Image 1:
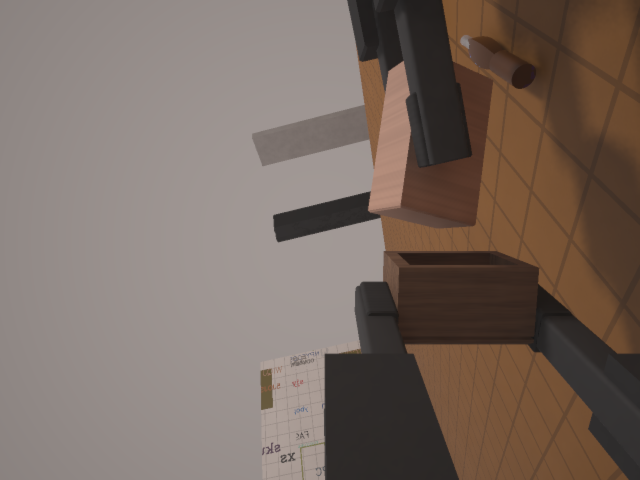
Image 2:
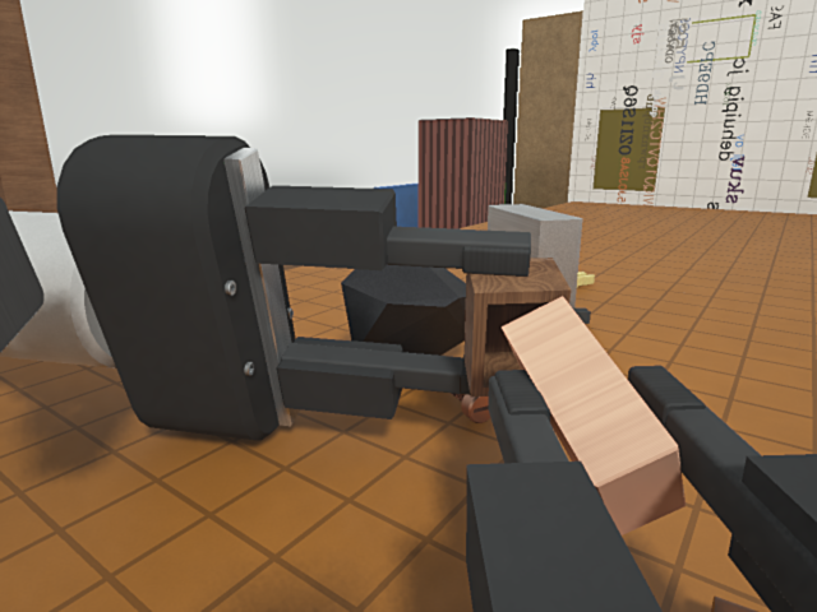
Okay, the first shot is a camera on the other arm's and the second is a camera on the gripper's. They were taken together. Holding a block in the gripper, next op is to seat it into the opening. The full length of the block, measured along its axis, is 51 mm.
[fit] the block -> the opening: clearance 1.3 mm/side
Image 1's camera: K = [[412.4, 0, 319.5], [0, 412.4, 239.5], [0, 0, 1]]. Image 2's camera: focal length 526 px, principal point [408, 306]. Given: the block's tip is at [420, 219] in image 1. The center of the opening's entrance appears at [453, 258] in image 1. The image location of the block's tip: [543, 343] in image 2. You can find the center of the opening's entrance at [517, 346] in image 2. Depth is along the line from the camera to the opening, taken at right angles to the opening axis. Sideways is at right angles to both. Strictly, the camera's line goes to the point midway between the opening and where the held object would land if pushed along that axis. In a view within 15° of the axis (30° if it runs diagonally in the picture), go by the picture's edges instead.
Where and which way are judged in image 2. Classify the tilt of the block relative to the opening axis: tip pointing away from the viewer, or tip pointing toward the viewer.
toward
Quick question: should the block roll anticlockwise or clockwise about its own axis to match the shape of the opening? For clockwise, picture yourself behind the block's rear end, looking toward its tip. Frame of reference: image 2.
clockwise
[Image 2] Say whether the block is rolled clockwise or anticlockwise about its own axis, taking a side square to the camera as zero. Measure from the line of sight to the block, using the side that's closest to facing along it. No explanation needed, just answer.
clockwise
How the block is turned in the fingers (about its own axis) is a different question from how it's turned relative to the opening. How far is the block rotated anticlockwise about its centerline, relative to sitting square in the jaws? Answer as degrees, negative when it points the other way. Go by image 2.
+23
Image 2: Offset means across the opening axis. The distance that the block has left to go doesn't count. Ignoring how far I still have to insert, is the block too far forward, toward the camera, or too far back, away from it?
It's too far forward.
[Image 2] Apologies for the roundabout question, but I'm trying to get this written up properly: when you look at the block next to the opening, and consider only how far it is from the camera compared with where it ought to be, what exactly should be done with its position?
Move it farther from the camera
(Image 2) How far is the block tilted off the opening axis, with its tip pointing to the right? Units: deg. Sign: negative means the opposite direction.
-9
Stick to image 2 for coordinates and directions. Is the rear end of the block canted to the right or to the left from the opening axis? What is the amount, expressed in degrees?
right, 9°
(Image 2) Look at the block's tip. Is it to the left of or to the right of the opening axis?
right
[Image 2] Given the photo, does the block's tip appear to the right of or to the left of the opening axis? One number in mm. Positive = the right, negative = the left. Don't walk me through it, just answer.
+7.8
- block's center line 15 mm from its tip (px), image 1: [426, 175]
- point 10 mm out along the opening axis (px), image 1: [454, 228]
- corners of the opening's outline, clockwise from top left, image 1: [396, 252], [489, 252], [518, 264], [409, 264]
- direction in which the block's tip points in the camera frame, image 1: [-0.16, 0.98, -0.09]
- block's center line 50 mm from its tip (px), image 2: [641, 492]
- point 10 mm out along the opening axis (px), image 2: [524, 365]
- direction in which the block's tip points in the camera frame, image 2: [-0.24, -0.62, 0.75]
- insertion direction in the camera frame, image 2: [-0.01, -0.51, 0.86]
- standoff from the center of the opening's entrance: 12.5 mm
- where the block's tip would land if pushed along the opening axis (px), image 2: [534, 320]
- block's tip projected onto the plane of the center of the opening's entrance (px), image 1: [419, 256]
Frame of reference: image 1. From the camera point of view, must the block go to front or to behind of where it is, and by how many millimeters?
To front, 1.6 mm
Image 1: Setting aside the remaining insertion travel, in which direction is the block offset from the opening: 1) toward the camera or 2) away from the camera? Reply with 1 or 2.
2
